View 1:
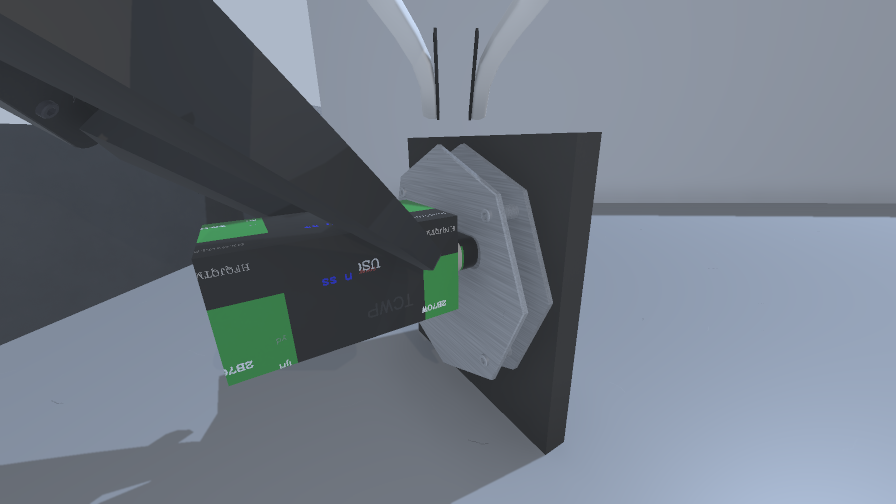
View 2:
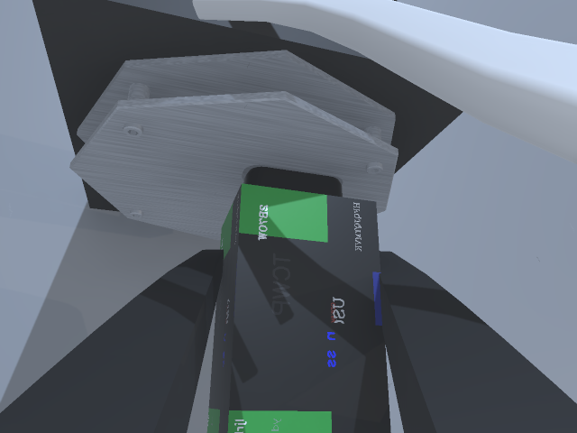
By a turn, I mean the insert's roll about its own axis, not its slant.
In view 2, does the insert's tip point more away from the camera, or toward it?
Away
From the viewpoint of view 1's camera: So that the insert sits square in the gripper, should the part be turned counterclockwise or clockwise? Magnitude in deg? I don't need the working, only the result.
Counterclockwise, 17 degrees
